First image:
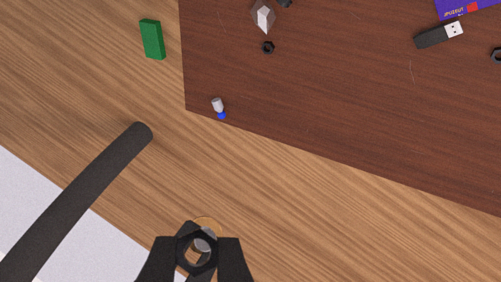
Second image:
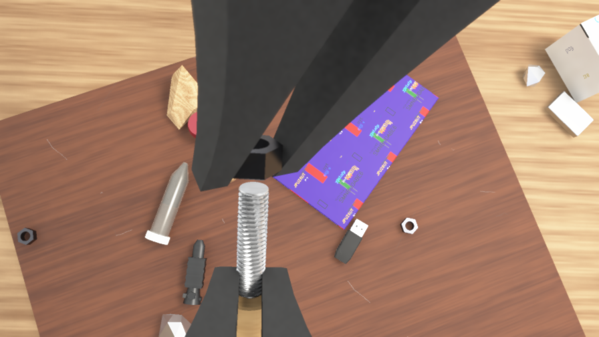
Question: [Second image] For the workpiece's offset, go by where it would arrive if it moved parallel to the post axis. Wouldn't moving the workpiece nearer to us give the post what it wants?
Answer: No
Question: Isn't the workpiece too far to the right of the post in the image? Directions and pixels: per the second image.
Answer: No
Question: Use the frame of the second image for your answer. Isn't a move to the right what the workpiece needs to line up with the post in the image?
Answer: Yes
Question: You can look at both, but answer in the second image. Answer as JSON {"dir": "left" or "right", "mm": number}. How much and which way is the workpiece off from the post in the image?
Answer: {"dir": "left", "mm": 0.9}
